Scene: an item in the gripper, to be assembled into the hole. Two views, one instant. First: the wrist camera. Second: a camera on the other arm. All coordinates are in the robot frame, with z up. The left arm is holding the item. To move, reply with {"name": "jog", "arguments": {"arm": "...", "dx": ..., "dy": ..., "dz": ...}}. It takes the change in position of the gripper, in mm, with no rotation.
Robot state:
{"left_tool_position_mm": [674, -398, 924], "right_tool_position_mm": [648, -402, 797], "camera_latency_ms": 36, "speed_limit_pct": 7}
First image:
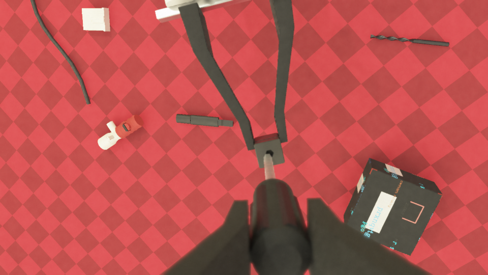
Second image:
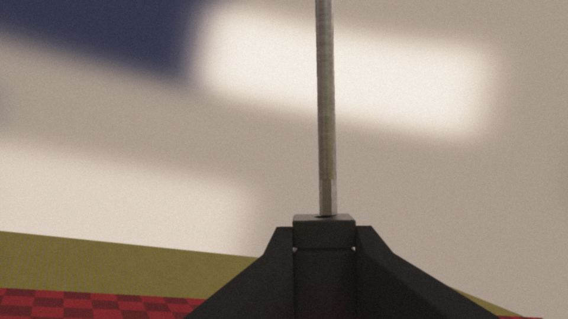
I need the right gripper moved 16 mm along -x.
{"name": "jog", "arguments": {"arm": "right", "dx": -16, "dy": 0, "dz": 0}}
